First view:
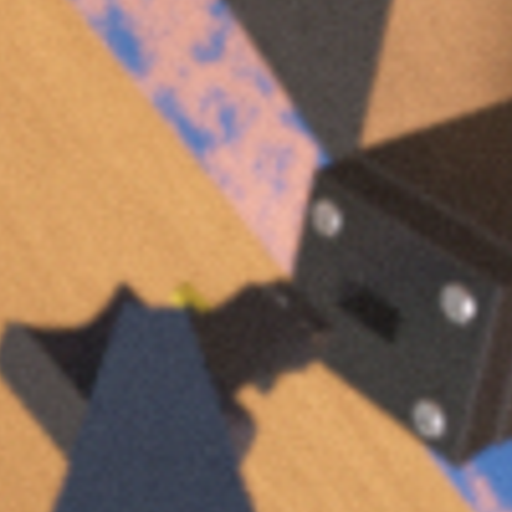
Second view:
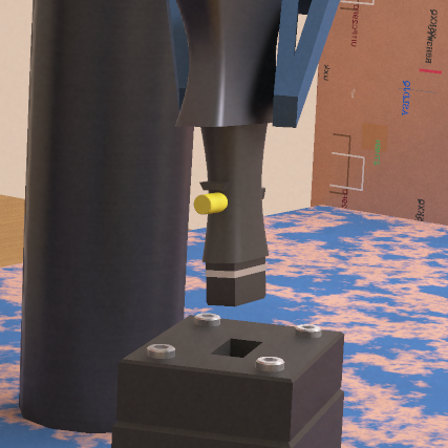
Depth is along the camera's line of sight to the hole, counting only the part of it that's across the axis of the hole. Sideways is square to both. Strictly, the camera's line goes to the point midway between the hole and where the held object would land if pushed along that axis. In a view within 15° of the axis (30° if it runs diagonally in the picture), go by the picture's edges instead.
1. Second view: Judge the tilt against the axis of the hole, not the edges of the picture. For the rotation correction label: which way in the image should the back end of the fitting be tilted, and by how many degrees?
Right, 3°
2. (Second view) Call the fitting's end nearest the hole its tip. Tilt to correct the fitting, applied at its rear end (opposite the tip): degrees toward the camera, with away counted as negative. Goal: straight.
5°
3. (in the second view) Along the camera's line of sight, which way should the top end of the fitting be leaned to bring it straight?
Toward the camera
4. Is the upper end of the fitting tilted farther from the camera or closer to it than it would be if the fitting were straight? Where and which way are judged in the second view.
farther
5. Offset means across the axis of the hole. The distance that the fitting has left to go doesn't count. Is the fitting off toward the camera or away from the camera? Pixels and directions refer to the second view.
toward the camera
